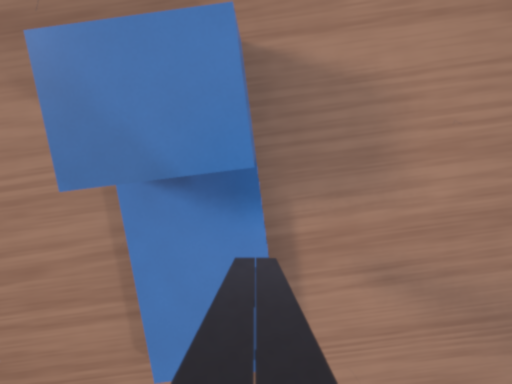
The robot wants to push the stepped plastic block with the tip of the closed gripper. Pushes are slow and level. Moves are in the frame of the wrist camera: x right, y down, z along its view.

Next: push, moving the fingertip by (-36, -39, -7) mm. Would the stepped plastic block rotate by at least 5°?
No.

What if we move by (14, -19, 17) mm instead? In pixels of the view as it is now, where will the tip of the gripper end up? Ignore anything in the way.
(294, 204)

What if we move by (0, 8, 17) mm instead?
(255, 281)

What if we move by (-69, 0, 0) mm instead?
(33, 267)

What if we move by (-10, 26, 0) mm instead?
(224, 350)

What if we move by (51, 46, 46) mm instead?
(375, 357)

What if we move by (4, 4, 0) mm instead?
(267, 281)
